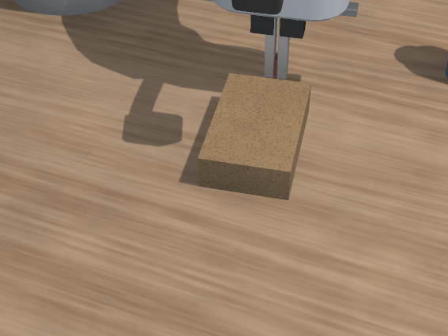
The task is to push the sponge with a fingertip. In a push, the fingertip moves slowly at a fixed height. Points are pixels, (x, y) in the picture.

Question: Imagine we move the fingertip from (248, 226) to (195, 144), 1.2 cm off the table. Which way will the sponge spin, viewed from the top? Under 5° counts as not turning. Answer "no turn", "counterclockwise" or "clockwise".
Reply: clockwise
